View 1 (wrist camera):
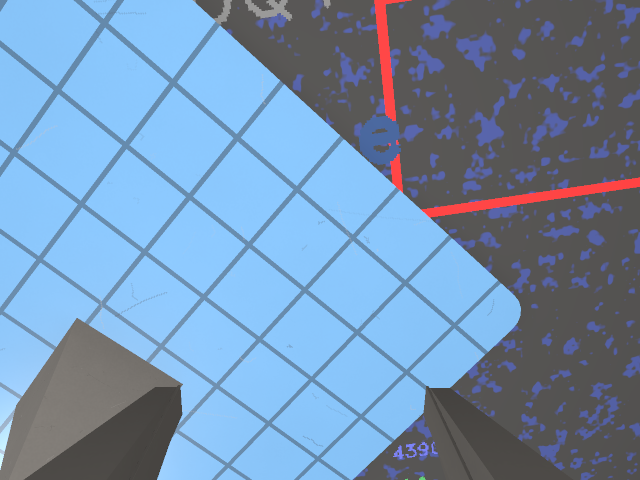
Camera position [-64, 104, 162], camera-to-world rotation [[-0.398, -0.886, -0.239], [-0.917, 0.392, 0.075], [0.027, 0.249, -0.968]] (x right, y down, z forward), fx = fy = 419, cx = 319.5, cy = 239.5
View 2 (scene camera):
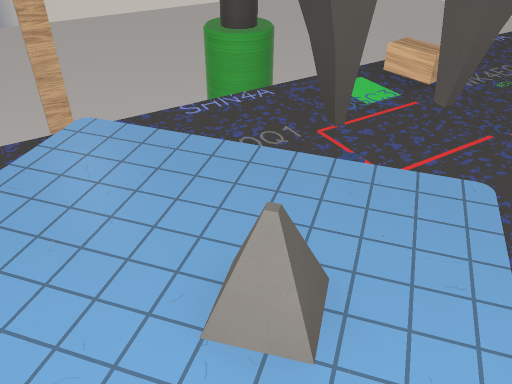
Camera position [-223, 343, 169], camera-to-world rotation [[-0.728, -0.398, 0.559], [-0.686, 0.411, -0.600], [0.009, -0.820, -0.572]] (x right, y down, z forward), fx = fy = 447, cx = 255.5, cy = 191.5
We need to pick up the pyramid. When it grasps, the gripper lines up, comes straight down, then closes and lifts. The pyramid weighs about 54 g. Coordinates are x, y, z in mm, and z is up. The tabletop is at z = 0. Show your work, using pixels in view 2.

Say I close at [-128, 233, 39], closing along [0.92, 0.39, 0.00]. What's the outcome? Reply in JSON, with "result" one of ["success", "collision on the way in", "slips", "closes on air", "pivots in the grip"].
Open fingertips: [203, 229] and [340, 264]
Their height above the table: 39 mm
Way in: clear.
The fingers overlap it by 21 mm from their tips.
Width at the pads: 22 mm
Once gripped, the pads press on it about 20° from head-on.
Weight: about 54 g
Center of mass: [269, 281], 1 mm horizontally from the middle of where it's gripped
The pads can hold that.
Answer: {"result": "success"}
